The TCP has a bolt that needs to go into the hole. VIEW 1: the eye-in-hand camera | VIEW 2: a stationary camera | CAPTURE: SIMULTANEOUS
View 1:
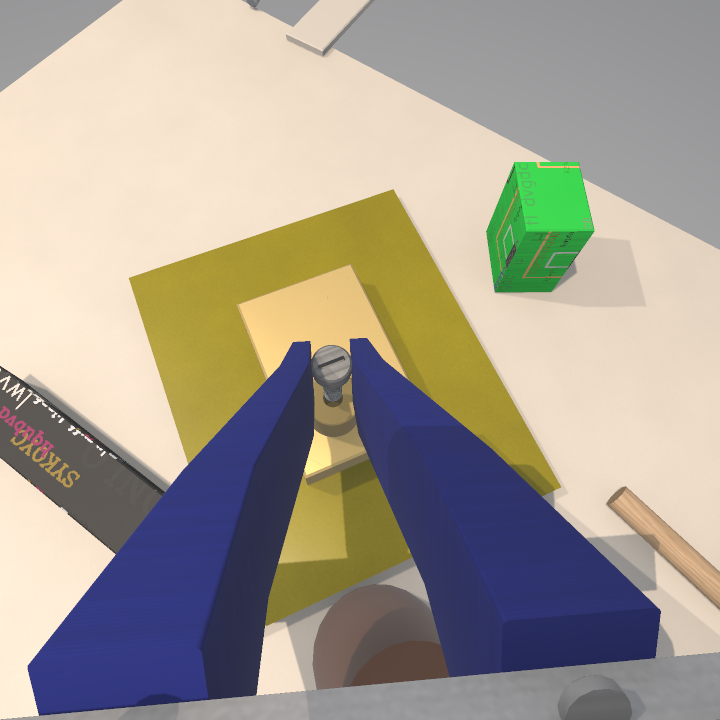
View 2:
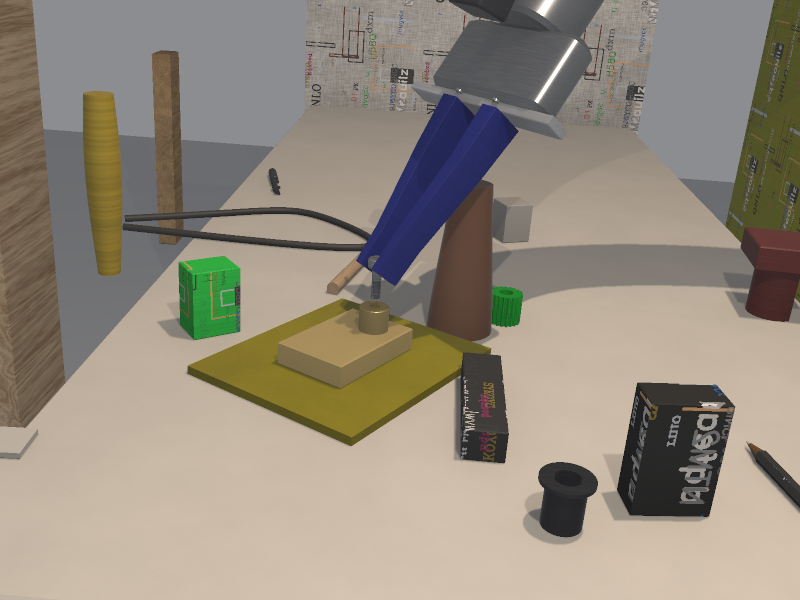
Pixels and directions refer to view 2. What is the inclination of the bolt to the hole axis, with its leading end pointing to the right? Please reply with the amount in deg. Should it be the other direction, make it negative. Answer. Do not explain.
0
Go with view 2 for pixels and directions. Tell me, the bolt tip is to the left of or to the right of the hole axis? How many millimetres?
Right, 0.2 mm
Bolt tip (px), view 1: (332, 393)
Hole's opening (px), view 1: (333, 397)
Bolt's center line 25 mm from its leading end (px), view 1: (331, 363)
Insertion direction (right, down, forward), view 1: [-0.03, 0.38, 0.92]
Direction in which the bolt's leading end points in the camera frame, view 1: [-0.03, 0.38, 0.92]
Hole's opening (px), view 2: (374, 306)
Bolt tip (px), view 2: (375, 297)
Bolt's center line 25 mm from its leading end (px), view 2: (377, 259)
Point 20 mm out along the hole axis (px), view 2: (376, 275)
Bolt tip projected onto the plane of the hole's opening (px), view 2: (374, 306)
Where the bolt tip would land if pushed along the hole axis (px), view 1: (333, 398)
